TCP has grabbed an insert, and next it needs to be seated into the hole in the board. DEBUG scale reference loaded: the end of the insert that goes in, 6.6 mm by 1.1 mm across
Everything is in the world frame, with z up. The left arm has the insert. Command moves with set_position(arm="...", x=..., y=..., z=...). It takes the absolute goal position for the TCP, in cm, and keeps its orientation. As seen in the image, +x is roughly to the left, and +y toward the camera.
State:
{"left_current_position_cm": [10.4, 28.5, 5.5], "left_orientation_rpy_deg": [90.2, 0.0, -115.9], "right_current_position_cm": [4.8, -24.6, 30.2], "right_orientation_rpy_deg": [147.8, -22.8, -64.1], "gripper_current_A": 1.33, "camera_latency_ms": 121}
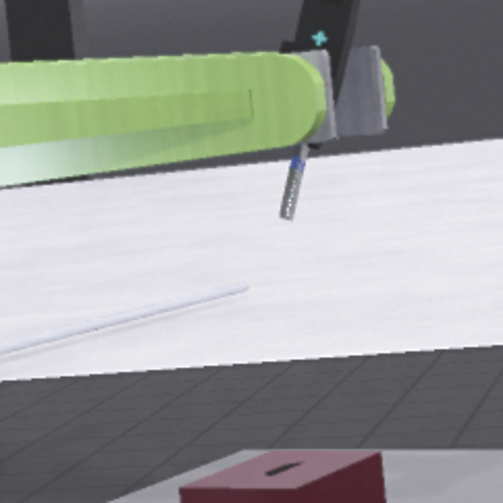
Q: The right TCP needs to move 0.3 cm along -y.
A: set_position(arm="right", x=4.8, y=-24.9, z=30.2)
